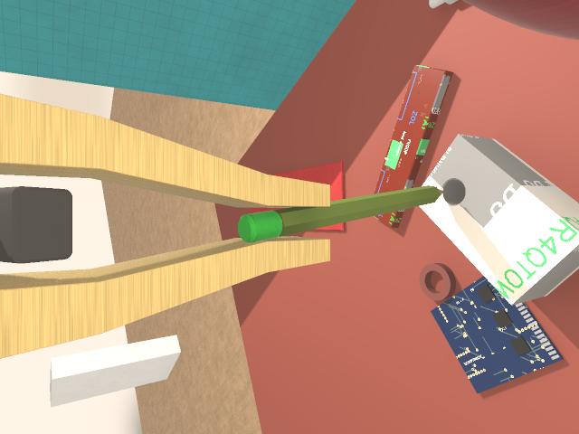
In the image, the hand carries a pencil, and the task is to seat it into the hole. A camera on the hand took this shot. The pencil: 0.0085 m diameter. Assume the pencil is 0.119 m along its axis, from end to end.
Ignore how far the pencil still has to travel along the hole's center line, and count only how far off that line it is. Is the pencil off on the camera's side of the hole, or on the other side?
the other side

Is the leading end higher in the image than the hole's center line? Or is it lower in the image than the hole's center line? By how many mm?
0 mm

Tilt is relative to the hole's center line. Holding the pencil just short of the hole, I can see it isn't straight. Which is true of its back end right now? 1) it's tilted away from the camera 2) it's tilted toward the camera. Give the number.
2

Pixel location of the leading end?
(442, 191)

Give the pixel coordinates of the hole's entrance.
(453, 192)

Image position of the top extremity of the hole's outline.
(453, 179)

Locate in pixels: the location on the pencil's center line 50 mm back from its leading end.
(382, 203)

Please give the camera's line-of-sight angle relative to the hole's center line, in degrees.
35°

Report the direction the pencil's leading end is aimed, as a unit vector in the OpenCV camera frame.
[0.74, -0.13, 0.66]

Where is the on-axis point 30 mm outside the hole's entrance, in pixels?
(410, 191)

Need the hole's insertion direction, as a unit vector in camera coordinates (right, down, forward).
[0.84, -0.02, 0.54]

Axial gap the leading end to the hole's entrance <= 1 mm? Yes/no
yes

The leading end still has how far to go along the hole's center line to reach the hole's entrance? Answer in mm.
0 mm

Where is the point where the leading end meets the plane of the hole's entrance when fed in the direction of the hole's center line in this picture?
(442, 191)
